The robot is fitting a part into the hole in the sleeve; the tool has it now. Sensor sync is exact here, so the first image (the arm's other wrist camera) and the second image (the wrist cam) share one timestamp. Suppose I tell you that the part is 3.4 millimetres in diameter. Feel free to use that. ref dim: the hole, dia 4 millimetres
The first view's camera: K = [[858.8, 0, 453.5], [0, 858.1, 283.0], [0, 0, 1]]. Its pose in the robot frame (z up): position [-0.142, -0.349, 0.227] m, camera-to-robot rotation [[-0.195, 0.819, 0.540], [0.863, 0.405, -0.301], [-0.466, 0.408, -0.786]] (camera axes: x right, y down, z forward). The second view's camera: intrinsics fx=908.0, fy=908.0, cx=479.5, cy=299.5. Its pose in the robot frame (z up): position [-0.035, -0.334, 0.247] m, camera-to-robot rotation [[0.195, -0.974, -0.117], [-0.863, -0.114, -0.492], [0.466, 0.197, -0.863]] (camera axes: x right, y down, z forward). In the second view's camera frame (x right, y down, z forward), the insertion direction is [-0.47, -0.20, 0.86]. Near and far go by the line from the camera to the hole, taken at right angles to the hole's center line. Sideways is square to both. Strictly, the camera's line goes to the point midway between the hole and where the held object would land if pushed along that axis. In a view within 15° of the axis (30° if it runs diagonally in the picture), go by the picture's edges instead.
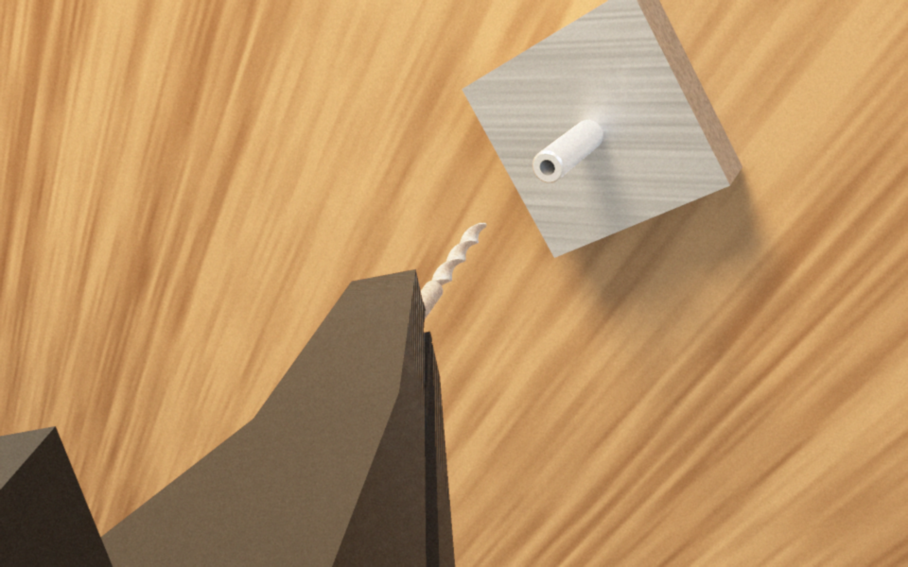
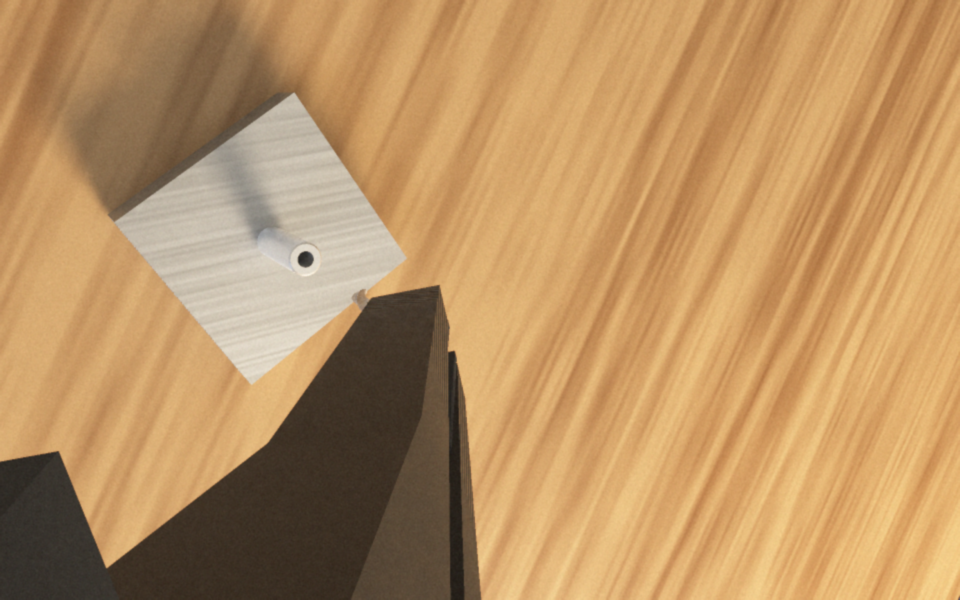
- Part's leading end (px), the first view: (479,226)
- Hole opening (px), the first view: (547,167)
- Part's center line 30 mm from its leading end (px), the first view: (430,293)
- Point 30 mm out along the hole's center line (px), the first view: (493,210)
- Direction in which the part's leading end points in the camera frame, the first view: [0.30, -0.44, 0.85]
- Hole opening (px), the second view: (305,259)
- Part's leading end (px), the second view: (359,294)
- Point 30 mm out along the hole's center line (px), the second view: (349,282)
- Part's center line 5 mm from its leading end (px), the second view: (363,300)
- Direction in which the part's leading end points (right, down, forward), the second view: [-0.30, -0.21, 0.93]
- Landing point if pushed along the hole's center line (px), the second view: (298,261)
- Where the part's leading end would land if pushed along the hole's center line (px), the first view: (553,167)
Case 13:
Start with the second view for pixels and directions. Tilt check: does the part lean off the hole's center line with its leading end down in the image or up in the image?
Up
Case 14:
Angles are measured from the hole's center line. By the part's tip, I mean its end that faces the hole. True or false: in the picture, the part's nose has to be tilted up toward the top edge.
False
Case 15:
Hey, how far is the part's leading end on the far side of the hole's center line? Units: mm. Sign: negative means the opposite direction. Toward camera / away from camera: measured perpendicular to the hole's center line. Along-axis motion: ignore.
-1.2
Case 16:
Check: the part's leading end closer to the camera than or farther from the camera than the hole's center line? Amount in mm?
Closer, 1.2 mm
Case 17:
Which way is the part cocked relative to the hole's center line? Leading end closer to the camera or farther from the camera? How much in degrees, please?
Farther, 9°
